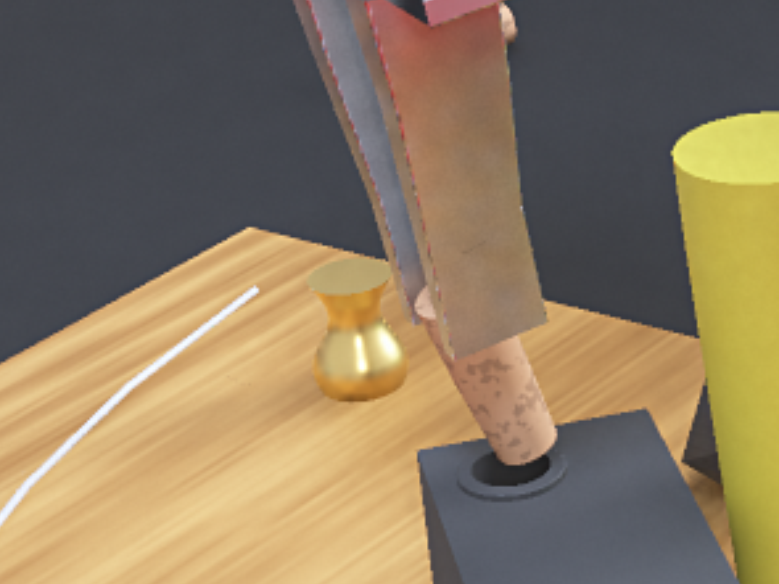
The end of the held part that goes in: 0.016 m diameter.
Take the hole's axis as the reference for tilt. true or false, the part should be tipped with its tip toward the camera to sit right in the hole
true
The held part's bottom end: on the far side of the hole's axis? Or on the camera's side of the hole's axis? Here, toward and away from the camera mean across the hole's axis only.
Far side
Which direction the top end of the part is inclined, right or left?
It is inclined to the left.
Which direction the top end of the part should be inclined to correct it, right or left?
It should be inclined to the right.
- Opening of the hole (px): (510, 467)
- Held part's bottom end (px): (526, 443)
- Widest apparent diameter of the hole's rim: 80 px
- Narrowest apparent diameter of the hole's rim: 38 px
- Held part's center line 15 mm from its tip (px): (500, 389)
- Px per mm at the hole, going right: 4.7
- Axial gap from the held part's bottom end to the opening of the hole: 4.1 mm
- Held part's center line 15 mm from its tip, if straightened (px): (520, 380)
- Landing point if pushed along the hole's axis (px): (528, 460)
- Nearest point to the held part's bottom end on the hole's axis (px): (509, 449)
